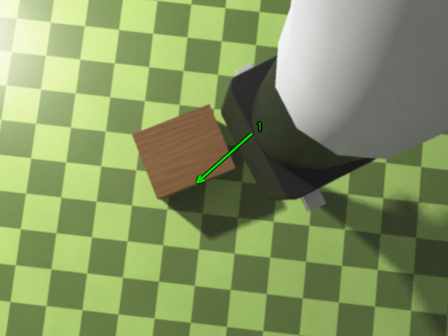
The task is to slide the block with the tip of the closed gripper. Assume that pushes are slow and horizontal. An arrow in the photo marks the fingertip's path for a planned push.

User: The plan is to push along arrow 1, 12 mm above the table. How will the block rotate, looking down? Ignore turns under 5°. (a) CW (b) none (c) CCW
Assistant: a
